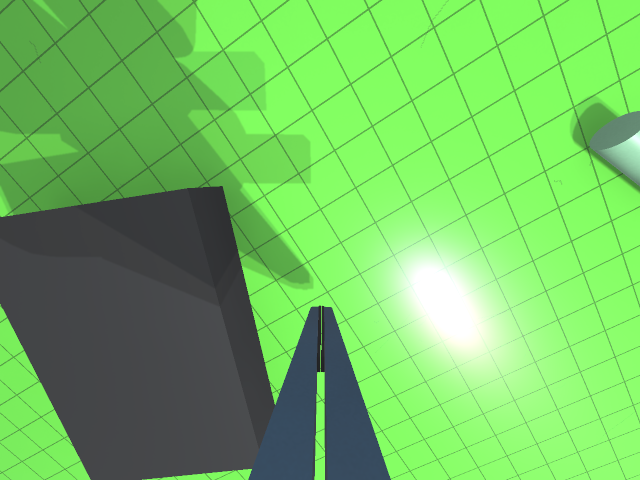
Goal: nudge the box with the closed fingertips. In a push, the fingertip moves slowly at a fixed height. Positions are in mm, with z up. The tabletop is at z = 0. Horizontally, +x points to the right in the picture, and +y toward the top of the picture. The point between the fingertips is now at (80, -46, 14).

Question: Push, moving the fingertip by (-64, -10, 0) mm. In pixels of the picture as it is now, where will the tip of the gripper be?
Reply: (181, 331)

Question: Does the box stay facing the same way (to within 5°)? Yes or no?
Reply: Yes

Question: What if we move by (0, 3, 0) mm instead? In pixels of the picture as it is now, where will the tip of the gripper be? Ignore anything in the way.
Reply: (321, 305)
